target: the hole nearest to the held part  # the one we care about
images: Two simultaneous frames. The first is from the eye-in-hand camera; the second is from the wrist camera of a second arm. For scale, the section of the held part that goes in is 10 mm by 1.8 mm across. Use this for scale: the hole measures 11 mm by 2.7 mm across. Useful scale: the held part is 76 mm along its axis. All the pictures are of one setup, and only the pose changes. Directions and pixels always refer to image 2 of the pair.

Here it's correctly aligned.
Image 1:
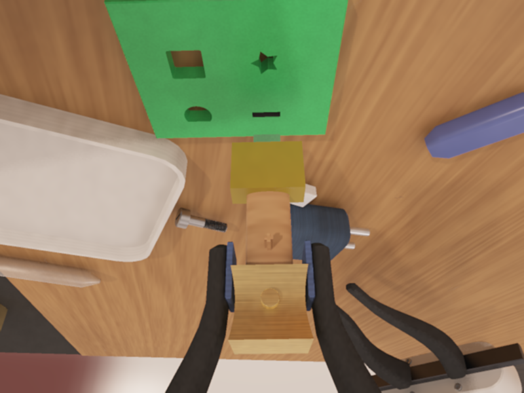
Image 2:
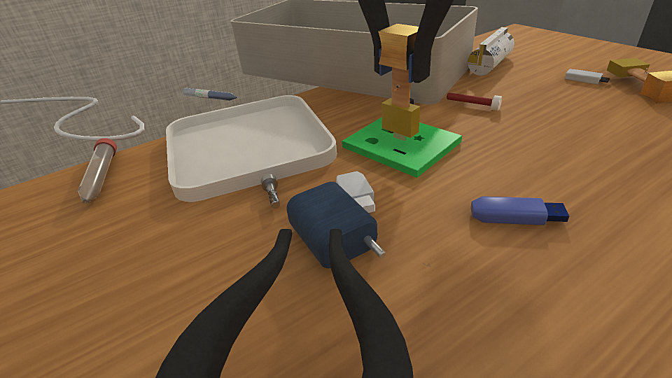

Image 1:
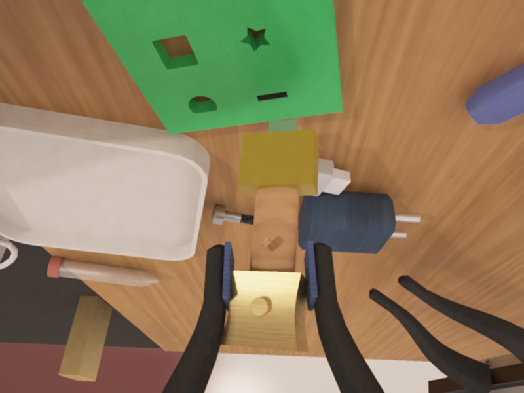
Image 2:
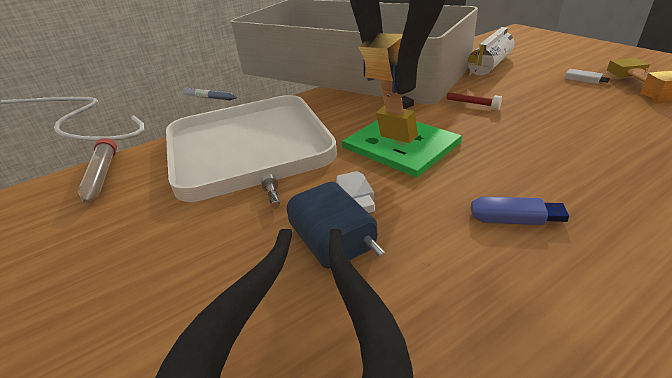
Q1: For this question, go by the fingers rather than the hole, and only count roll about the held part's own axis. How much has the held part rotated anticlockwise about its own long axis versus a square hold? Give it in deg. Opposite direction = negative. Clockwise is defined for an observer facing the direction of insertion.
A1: +14
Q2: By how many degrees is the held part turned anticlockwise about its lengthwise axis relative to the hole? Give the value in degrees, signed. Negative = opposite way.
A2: +2
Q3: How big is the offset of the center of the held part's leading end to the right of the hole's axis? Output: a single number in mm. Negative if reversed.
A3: +1
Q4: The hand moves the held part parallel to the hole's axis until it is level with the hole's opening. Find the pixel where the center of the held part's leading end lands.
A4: [400, 155]
